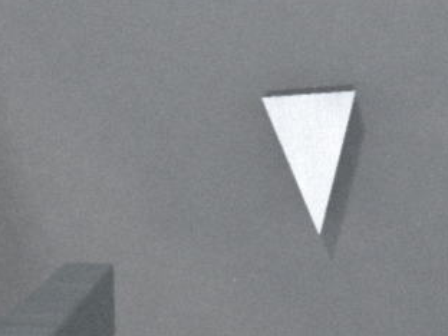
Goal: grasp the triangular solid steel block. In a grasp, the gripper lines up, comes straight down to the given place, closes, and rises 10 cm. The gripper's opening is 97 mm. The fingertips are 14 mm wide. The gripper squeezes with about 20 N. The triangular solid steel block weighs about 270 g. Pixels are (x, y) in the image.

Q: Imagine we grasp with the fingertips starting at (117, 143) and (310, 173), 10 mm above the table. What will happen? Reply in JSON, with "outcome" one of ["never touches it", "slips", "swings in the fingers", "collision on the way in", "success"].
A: {"outcome": "collision on the way in"}
